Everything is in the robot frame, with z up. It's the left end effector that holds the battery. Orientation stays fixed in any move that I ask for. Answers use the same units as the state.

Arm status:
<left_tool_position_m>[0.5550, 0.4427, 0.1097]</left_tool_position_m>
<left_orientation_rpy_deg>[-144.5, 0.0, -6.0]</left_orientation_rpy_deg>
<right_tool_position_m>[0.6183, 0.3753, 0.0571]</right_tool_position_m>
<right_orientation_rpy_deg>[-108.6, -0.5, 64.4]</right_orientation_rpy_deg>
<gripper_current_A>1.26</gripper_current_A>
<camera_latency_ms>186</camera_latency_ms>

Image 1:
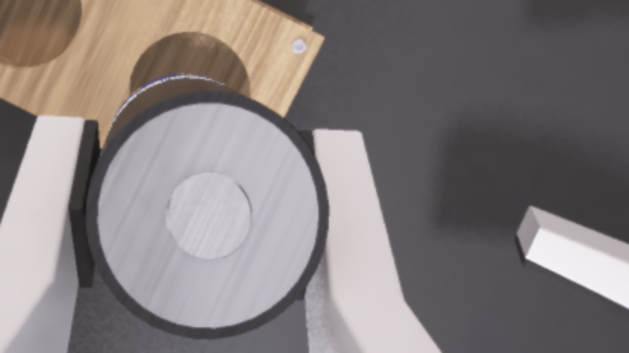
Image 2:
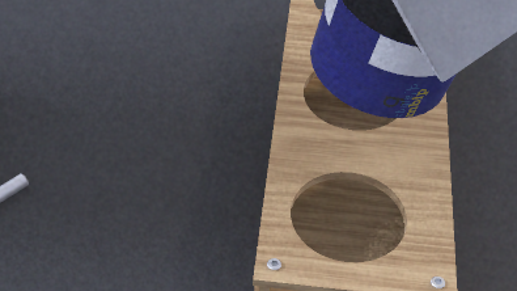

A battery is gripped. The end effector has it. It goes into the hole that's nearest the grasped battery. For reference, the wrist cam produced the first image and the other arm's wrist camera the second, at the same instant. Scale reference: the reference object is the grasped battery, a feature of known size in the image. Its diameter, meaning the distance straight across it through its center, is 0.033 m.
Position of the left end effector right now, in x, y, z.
[0.5550, 0.4427, 0.1097]
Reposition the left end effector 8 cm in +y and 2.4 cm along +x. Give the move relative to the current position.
[0.0240, 0.0800, 0.0000]
